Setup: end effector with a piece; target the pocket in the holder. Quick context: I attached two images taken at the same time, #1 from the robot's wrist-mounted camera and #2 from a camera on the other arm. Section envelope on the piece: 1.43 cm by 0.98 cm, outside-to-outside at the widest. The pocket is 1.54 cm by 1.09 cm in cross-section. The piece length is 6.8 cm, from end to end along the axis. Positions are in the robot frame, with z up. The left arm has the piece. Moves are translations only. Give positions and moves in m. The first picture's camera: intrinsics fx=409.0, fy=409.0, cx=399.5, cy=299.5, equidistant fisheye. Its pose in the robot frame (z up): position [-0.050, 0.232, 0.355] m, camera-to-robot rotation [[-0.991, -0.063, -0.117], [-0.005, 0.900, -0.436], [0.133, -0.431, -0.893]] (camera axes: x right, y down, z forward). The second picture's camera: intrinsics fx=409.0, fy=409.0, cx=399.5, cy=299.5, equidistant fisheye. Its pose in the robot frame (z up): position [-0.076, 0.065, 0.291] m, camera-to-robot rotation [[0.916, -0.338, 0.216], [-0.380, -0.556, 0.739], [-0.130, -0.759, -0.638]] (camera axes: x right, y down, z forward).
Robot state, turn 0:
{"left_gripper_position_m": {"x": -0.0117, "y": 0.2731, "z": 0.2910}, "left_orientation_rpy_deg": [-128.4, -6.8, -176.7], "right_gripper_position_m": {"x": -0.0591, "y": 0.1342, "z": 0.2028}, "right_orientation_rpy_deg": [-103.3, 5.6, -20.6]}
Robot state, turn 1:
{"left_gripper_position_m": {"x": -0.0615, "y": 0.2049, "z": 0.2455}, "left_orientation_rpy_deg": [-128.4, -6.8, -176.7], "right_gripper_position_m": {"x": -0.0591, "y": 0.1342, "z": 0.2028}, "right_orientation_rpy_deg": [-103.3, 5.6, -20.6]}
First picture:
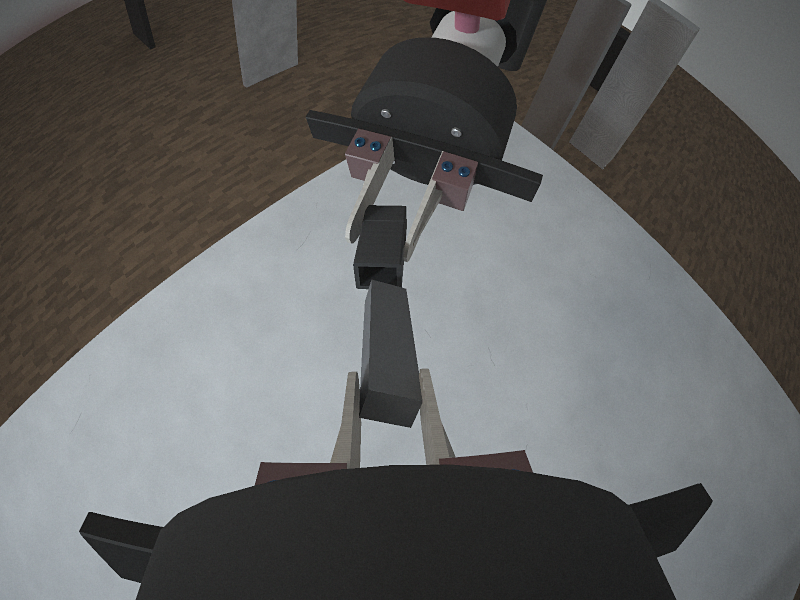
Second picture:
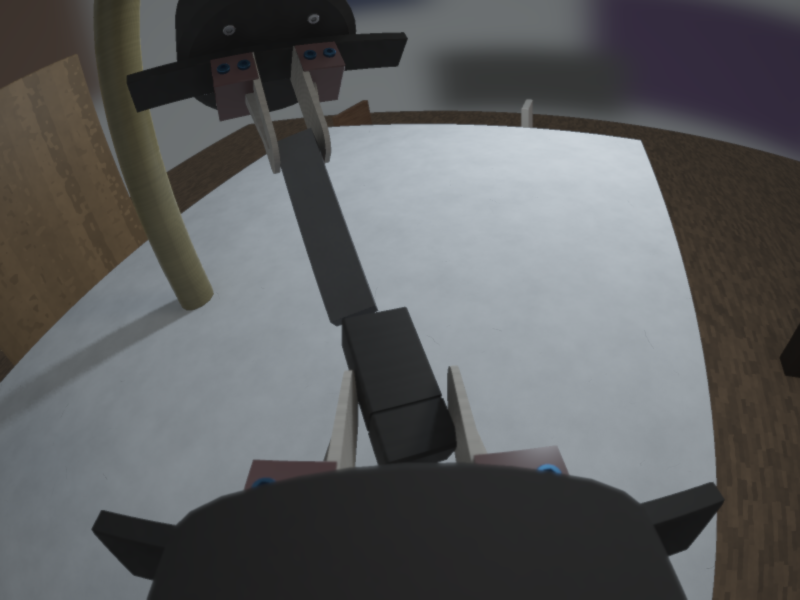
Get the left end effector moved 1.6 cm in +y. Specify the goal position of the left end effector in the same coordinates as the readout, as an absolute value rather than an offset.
{"x": -0.0615, "y": 0.2209, "z": 0.2455}
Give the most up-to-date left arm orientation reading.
[-128.4, -6.8, -176.7]
